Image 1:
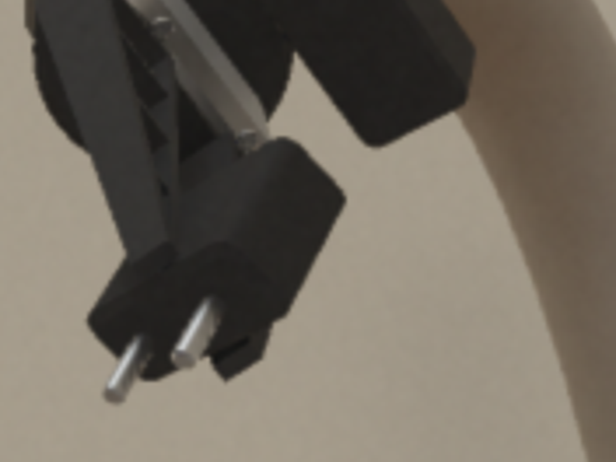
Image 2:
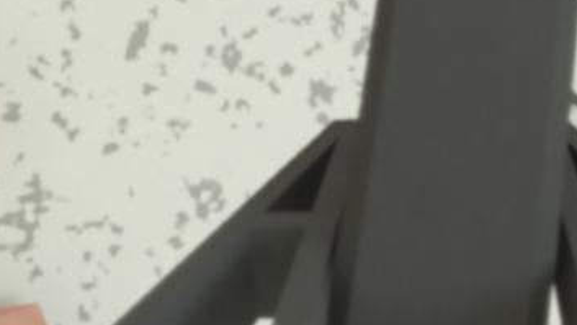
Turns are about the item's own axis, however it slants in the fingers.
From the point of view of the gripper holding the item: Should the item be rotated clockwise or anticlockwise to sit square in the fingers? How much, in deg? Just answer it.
Anticlockwise, 7.5 deg
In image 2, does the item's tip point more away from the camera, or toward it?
Away
